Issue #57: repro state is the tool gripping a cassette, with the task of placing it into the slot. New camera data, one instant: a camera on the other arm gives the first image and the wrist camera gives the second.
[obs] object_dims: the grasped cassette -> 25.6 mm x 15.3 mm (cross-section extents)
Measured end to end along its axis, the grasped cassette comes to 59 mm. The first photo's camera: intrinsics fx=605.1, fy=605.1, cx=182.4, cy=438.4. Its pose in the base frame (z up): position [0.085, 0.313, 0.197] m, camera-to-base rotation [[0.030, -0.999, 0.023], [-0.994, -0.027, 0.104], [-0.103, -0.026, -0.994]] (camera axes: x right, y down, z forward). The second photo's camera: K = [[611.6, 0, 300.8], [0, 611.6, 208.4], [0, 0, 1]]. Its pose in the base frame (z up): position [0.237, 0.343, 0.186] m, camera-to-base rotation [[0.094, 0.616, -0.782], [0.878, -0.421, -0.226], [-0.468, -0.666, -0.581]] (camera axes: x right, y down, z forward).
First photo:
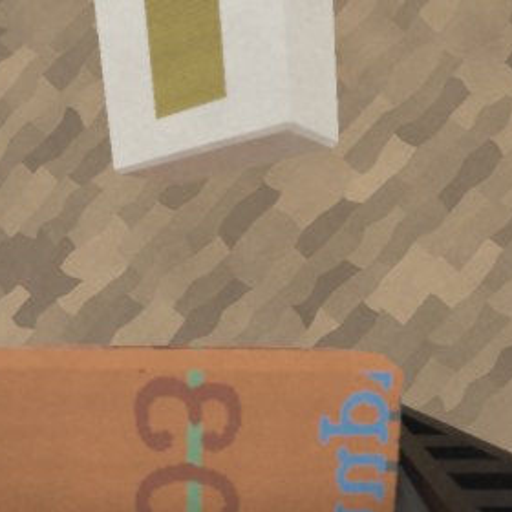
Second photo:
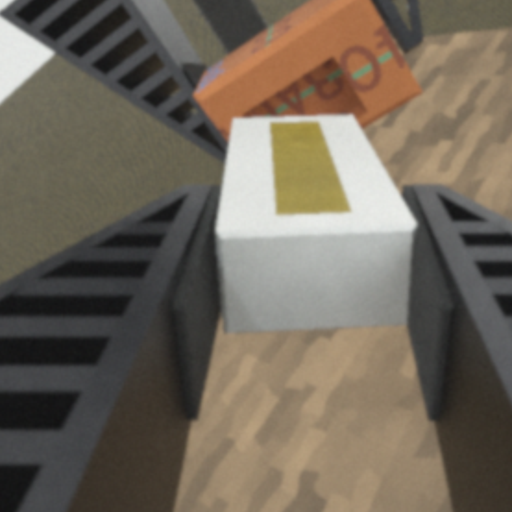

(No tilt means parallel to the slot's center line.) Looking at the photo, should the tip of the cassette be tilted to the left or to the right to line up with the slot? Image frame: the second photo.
To the right.
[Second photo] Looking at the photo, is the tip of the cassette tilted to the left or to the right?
To the left.
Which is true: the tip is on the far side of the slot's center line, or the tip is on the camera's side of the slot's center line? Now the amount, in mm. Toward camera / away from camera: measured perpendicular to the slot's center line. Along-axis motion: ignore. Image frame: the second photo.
0.1 mm to the camera's side
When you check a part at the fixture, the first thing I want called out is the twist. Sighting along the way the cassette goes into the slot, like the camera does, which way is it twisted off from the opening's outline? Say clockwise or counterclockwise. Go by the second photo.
clockwise
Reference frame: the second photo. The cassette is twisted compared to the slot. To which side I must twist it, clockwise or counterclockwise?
Counterclockwise
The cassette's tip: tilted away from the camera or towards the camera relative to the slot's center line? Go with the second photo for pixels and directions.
away
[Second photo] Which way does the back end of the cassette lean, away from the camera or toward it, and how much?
Toward the camera, 6 degrees.
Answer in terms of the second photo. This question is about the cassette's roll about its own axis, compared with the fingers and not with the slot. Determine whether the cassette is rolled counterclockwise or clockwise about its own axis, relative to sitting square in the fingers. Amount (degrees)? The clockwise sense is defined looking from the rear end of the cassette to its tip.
0°
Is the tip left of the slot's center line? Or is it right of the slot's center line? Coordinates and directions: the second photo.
left
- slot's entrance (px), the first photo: (205, 347)
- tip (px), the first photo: (225, 161)
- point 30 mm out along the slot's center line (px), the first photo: (209, 121)
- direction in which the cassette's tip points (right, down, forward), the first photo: [0.10, 0.97, 0.21]
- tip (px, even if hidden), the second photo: (293, 150)
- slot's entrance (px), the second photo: (305, 113)
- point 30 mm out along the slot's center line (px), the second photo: (306, 160)
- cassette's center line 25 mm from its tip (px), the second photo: (300, 190)
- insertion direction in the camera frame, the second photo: [0.00, -0.47, 0.88]
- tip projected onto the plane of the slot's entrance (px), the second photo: (294, 112)
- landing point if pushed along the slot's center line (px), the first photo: (221, 348)
